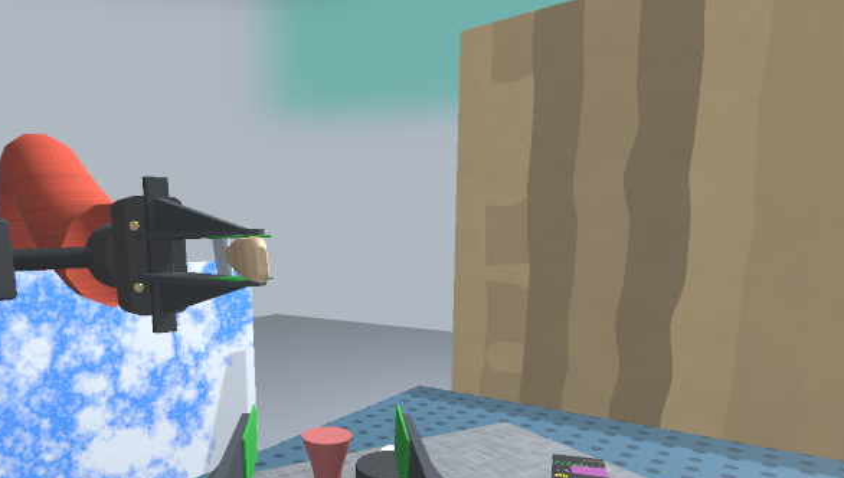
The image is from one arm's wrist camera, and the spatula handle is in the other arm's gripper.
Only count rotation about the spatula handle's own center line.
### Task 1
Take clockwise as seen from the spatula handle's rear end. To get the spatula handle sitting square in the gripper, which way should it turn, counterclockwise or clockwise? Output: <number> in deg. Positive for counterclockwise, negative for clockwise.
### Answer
+6
